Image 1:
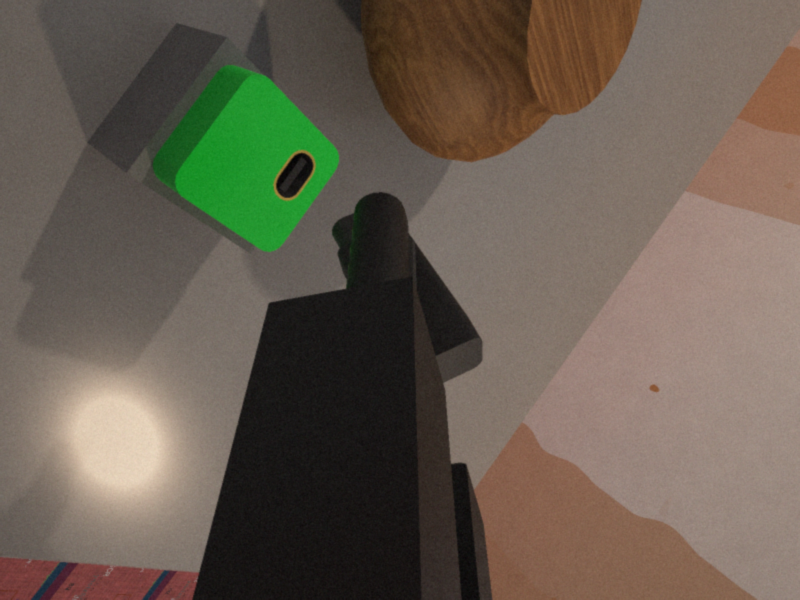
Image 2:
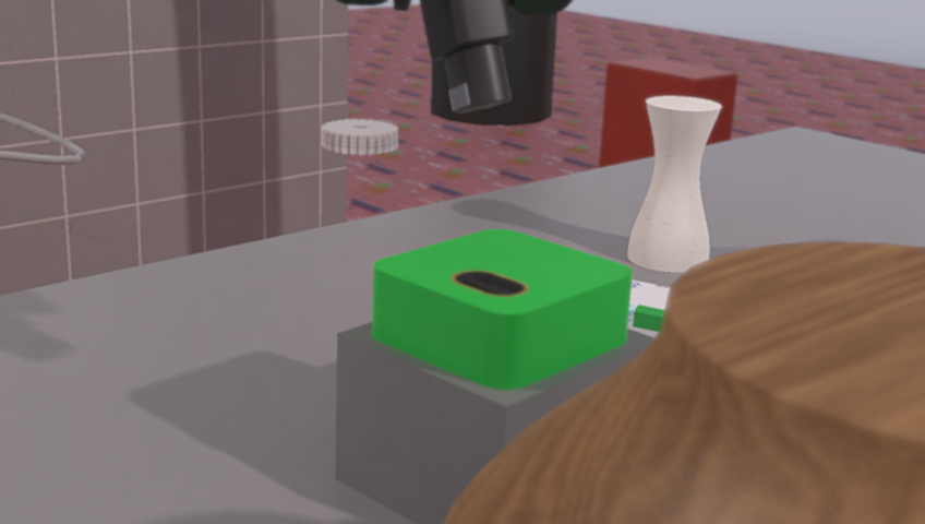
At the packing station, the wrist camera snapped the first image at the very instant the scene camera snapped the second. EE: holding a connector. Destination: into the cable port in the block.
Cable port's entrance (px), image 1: x=294, y=175
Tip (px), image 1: x=357, y=224
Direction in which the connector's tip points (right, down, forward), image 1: [-0.41, -0.67, 0.62]
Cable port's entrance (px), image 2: x=489, y=283
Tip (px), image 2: x=483, y=106
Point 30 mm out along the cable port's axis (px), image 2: x=498, y=114
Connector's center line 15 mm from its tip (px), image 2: x=465, y=18
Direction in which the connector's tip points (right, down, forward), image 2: [0.19, 0.98, 0.06]
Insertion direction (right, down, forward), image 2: [-0.04, 0.95, 0.32]
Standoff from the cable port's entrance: 30.7 mm
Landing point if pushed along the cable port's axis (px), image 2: x=474, y=278
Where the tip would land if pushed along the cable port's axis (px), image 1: x=287, y=186
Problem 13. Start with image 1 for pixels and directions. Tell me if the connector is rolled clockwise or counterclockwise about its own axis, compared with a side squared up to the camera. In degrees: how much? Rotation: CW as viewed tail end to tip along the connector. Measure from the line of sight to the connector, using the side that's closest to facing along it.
Clockwise, 14 deg
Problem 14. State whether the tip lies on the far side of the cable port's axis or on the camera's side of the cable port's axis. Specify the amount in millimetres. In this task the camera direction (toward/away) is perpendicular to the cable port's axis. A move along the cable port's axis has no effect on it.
Camera's side, 0.5 mm
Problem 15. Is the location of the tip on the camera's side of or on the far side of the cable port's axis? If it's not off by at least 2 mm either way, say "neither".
neither
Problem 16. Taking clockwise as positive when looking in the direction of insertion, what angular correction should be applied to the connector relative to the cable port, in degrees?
-26°
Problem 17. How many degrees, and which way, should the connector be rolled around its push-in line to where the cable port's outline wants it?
26° counterclockwise.
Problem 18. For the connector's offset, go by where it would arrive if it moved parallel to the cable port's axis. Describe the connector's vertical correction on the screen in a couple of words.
Move it up
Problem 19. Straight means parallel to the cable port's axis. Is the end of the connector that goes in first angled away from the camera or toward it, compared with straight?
away
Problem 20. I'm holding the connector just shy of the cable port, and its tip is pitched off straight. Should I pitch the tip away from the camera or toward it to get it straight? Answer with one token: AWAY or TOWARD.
TOWARD
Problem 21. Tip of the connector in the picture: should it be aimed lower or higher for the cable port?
lower
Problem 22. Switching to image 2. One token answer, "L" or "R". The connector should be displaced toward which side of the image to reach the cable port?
R
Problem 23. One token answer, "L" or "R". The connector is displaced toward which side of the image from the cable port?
L
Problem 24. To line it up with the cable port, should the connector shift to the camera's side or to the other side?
the camera's side
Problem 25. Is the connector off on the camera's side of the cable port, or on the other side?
the other side
